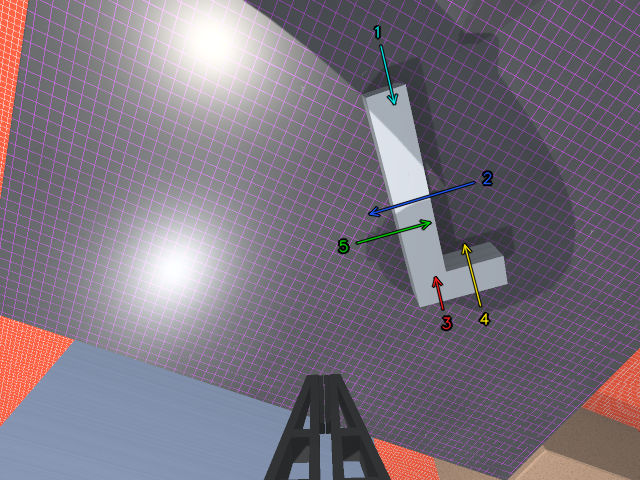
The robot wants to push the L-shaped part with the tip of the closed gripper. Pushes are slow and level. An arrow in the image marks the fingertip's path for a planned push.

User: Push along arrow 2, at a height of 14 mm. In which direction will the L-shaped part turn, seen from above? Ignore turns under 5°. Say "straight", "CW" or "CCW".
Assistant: CCW
